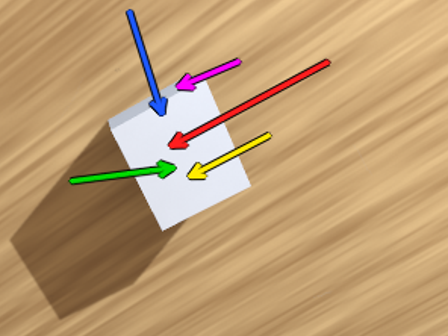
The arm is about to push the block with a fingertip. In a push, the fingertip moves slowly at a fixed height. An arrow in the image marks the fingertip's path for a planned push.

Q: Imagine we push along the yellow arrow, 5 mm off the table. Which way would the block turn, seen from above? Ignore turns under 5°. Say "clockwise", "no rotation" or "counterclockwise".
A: clockwise
